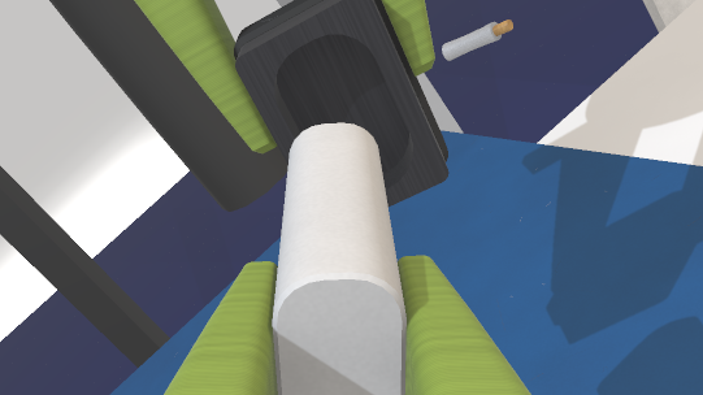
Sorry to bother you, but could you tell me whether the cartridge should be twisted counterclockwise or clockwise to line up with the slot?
Counterclockwise

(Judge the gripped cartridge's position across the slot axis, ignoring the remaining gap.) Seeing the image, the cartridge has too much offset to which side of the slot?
The left

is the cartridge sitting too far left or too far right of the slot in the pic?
too far left

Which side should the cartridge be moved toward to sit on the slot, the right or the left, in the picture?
right

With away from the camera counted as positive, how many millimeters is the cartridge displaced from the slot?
8 mm

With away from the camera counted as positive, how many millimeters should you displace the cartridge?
-8 mm

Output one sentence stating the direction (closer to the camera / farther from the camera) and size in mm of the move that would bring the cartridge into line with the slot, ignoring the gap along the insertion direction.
Move it 8 mm closer to the camera.
